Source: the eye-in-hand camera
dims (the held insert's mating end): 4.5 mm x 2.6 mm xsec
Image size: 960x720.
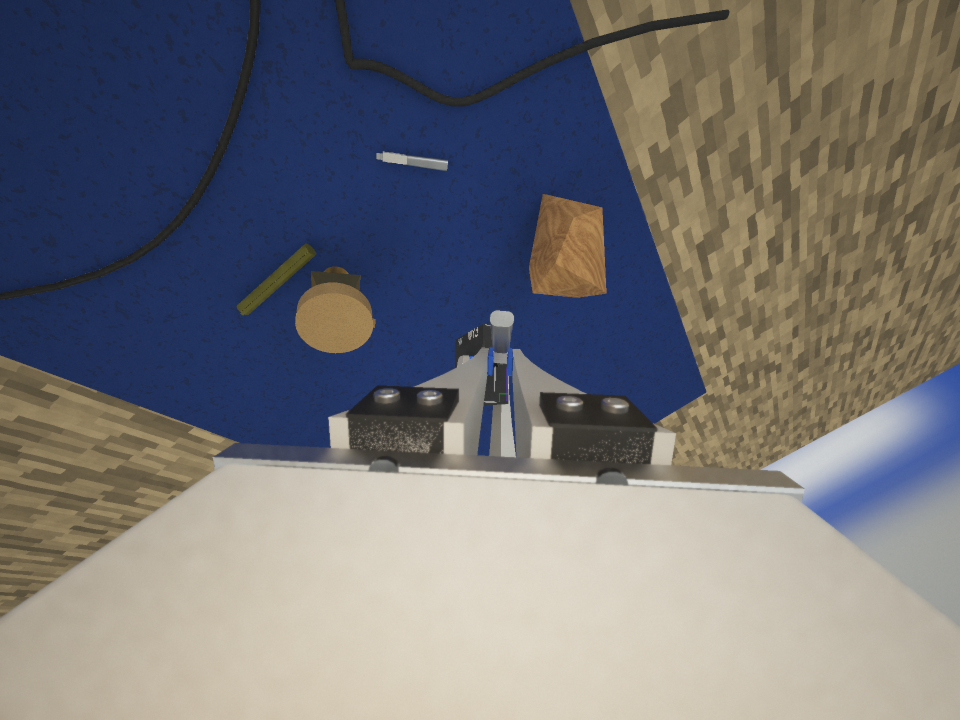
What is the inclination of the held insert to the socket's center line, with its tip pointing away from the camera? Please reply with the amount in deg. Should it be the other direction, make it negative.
21

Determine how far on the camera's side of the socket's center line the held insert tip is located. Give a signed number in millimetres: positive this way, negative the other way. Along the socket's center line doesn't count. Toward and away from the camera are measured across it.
-1

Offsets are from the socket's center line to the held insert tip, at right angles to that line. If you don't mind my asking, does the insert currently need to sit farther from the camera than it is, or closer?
closer

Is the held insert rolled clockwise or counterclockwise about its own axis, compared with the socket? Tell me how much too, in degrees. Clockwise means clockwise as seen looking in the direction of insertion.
Hard to tell from this view: somewhere between 19 deg clockwise and 11 deg counterclockwise. A closer look or another angle would help.
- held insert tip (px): [500, 362]
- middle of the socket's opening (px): [495, 363]
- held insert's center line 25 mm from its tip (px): [500, 346]
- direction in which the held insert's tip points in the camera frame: [0.04, 0.29, 0.96]
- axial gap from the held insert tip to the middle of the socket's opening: 4 mm
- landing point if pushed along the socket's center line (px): [497, 363]
